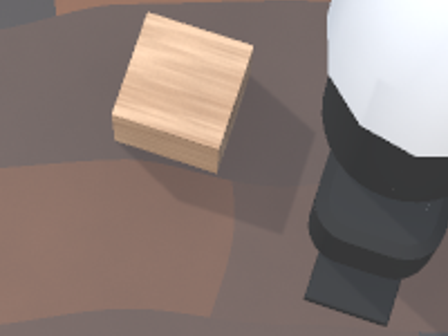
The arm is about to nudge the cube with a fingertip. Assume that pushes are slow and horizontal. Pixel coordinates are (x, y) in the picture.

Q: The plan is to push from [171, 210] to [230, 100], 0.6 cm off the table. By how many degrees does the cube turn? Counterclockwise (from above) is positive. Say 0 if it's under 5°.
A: 33
